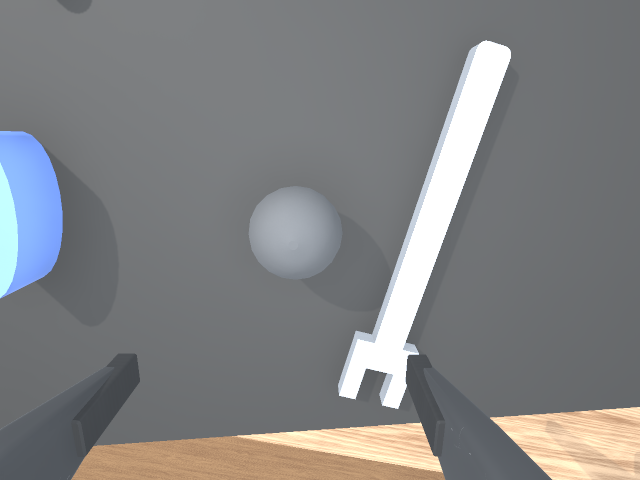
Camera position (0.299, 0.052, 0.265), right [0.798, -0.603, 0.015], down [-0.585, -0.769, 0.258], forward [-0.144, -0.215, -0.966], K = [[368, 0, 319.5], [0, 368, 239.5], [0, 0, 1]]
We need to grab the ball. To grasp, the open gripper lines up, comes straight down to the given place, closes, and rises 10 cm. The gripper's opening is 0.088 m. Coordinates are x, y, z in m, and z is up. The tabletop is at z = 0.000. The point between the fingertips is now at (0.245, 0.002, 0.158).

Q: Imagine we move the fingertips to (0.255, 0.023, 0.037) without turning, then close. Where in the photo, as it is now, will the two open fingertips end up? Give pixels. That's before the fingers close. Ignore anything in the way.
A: (215, 221) and (355, 222)

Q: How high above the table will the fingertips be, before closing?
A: 0.037 m

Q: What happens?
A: It's held firmly, and lifts cleanly.

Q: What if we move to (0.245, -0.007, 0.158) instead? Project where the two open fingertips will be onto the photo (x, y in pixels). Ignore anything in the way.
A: (158, 386) and (420, 386)

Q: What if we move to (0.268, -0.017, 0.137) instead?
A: (243, 337) and (471, 338)
